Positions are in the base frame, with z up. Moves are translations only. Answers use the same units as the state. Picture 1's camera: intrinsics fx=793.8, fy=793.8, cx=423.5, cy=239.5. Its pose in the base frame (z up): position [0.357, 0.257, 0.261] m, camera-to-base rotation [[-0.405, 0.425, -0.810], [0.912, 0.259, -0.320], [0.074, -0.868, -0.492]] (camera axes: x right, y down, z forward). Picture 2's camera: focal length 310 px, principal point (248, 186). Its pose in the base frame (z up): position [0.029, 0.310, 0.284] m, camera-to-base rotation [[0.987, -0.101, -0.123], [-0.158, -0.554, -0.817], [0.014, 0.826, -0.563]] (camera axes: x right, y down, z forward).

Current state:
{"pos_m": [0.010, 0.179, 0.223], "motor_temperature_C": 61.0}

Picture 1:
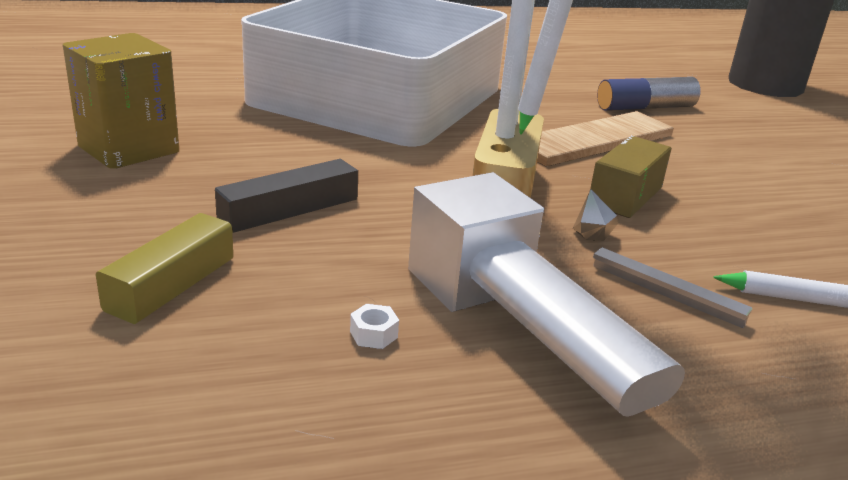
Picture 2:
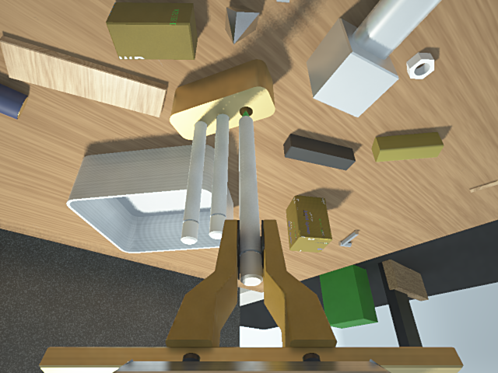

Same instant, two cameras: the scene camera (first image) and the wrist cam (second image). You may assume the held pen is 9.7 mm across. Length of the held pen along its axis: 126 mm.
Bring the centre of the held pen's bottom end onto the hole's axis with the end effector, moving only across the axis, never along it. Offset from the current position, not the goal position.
[-0.001, -0.009, 0.000]

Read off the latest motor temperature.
61.0 C
